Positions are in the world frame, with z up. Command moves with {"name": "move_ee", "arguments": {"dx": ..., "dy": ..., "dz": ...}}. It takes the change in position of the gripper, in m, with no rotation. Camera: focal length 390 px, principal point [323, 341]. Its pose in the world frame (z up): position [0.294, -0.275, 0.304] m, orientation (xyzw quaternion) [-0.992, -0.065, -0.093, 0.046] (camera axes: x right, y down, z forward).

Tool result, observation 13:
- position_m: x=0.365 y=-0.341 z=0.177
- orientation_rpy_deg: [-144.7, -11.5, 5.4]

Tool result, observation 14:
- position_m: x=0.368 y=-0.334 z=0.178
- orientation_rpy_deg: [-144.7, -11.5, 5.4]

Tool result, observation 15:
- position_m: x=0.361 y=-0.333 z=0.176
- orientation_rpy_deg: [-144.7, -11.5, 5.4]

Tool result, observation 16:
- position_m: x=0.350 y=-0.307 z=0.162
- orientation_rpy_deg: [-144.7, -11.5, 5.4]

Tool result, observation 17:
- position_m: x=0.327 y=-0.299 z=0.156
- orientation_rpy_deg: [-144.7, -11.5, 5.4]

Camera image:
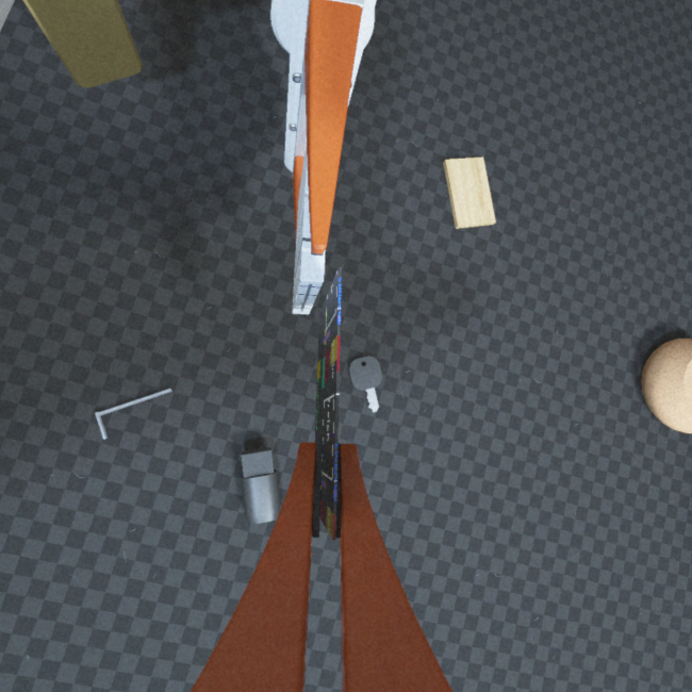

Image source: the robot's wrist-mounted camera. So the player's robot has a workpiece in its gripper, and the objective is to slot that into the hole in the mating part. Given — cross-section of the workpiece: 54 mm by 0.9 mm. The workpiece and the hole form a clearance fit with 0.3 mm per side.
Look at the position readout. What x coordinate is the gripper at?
0.327
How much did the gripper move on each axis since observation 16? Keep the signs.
x=-0.023 y=0.008 z=-0.006
